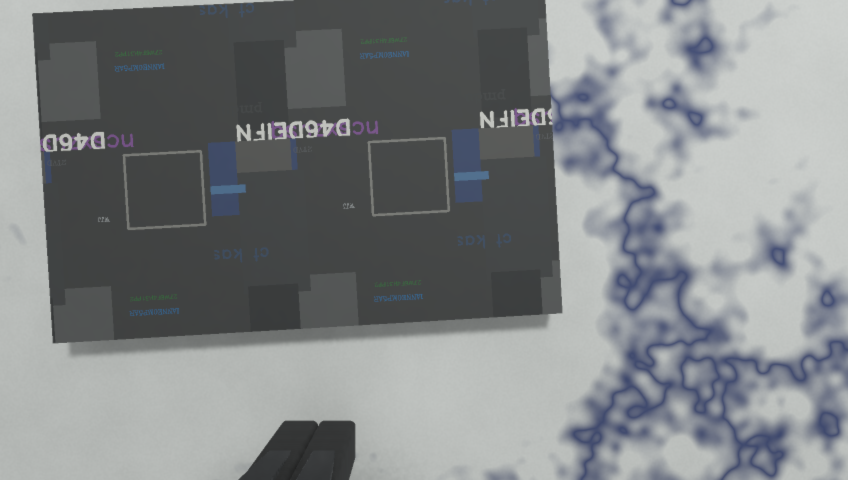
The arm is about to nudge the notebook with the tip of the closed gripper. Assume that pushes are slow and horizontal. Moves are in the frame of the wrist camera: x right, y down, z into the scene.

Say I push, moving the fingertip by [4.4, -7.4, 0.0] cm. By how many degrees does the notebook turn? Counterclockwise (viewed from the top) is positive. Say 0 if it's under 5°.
27
